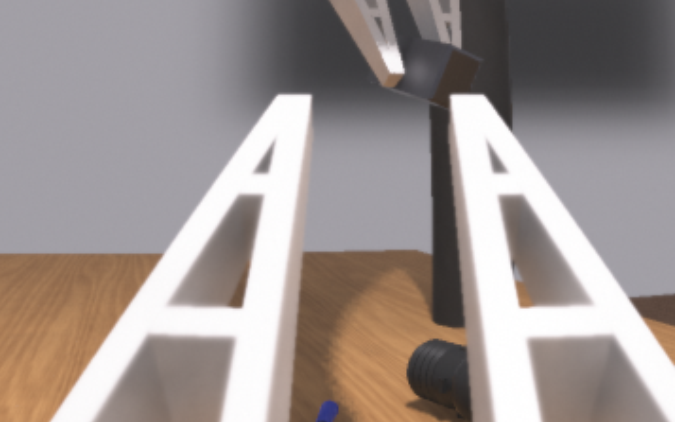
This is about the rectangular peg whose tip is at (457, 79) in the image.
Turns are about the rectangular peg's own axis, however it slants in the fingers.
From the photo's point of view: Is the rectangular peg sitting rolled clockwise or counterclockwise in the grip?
Clockwise
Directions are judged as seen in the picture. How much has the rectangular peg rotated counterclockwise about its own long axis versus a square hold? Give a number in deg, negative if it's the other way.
-20
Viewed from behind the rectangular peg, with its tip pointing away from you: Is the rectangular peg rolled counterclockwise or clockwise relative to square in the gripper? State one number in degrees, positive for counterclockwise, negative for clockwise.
20
